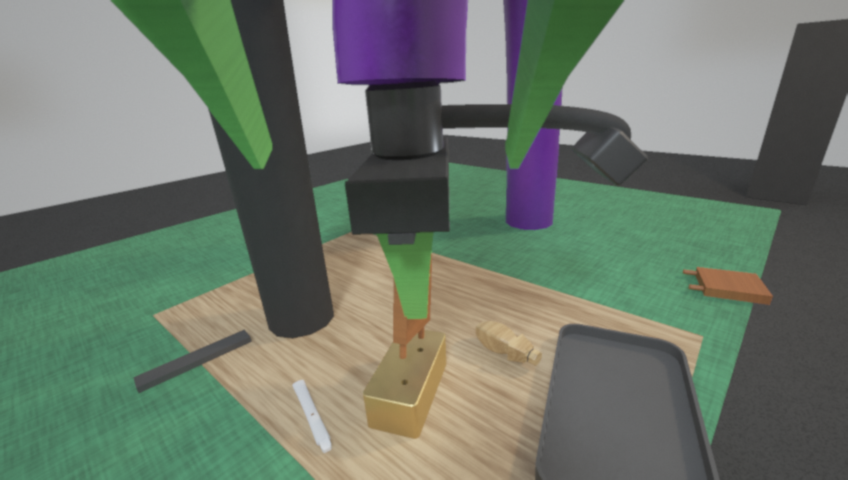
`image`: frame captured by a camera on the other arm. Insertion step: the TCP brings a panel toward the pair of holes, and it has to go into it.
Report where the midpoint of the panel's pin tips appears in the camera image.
(412, 347)
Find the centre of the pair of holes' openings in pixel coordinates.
(412, 365)
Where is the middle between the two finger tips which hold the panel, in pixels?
(418, 297)
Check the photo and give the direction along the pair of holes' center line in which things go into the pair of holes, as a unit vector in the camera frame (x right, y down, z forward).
[0.05, 0.92, 0.40]
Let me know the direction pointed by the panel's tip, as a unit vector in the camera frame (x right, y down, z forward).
[-0.03, 0.98, 0.18]
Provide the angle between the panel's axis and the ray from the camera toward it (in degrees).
64
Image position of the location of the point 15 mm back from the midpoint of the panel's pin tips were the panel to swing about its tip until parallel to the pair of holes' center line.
(411, 330)
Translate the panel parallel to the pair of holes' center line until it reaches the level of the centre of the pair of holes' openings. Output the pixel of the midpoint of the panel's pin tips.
(413, 357)
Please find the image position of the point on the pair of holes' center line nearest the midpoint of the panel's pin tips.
(411, 355)
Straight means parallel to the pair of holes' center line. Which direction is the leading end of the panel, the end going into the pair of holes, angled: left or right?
left
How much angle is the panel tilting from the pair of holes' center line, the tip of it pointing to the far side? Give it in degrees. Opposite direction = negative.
-13
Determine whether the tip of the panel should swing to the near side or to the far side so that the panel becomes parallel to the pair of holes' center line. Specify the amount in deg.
13 degrees to the far side
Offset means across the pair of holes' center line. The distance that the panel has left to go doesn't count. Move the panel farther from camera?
No
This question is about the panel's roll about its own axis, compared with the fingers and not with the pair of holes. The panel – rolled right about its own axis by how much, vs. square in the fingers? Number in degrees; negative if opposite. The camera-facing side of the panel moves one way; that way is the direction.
-18
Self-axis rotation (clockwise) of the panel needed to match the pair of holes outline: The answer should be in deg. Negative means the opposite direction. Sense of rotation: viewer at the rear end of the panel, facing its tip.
-3
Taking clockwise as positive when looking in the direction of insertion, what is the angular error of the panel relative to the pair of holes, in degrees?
3°
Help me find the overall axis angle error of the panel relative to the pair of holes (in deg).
14
